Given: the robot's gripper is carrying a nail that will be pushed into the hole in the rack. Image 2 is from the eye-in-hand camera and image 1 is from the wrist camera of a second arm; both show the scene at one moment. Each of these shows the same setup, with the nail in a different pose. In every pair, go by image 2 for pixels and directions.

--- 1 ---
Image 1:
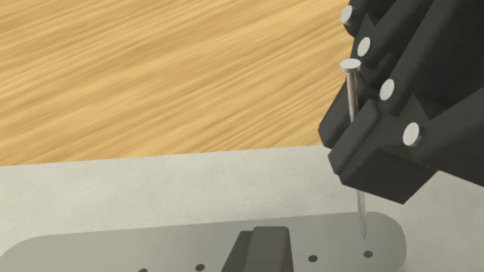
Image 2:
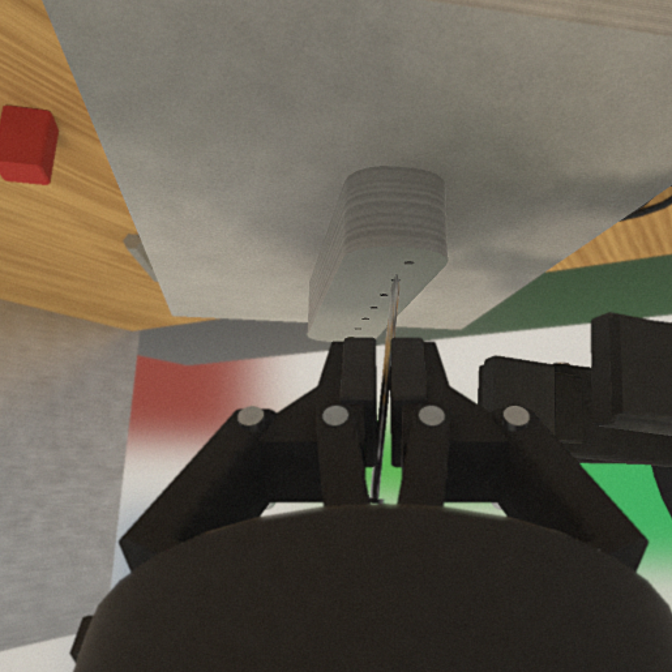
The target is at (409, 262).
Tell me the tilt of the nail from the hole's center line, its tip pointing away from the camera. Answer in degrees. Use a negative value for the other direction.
-0.1

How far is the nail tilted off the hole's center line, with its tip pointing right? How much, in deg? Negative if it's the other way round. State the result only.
5.8

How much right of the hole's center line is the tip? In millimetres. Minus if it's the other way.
-2.8

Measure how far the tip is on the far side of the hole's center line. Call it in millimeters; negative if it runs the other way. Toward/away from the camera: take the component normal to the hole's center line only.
0.1
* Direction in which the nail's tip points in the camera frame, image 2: [0.10, -0.95, 0.29]

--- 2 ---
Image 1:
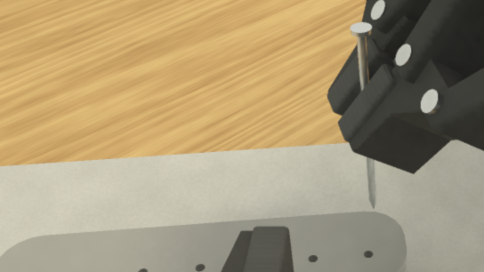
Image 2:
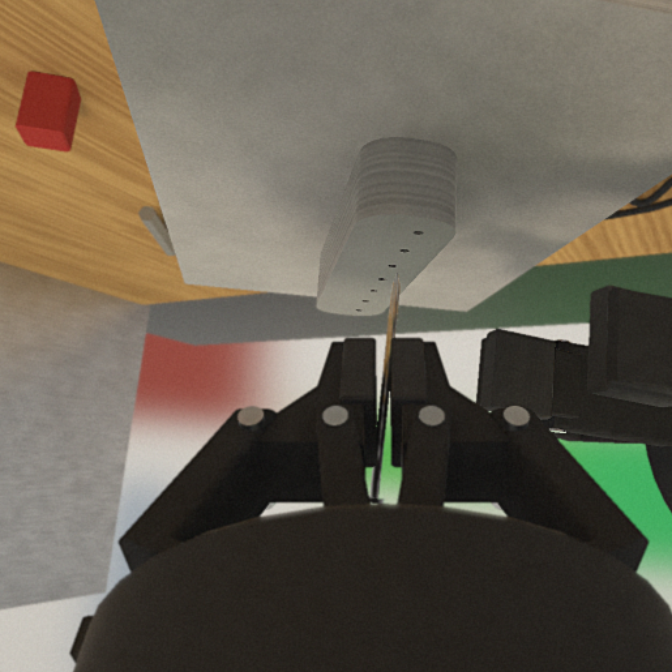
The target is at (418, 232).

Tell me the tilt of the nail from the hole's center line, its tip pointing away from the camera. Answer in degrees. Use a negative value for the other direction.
-0.9

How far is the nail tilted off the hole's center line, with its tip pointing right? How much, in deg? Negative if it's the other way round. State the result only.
3.2

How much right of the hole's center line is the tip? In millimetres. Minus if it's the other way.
-4.4

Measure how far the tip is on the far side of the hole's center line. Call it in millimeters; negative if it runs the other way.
-3.0
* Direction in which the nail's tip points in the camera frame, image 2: [0.10, -0.96, 0.27]

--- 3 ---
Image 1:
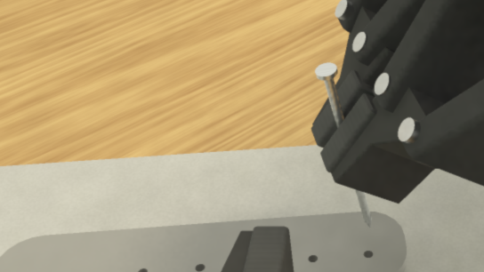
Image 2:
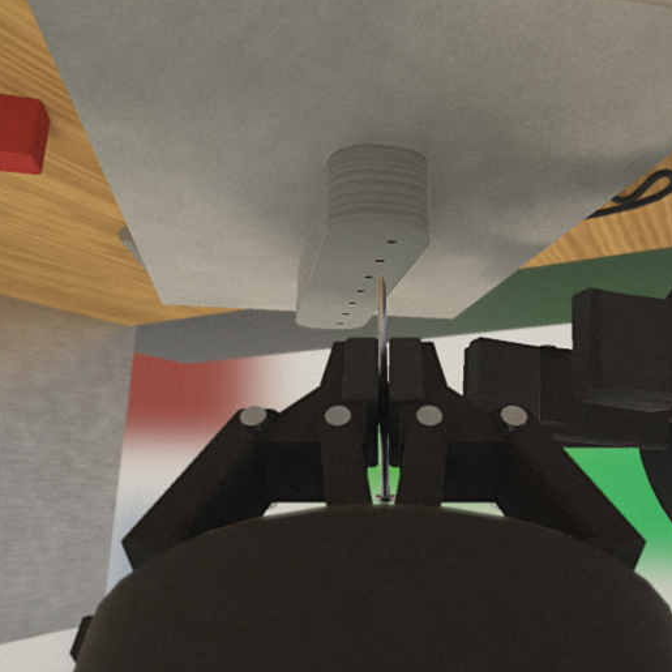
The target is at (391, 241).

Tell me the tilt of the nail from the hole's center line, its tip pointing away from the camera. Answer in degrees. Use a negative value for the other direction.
-9.6

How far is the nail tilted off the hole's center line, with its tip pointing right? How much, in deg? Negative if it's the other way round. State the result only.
-1.0

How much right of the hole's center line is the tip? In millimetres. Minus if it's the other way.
-2.4

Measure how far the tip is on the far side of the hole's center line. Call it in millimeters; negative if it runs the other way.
-1.3
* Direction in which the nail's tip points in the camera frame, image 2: [-0.02, -0.99, 0.13]
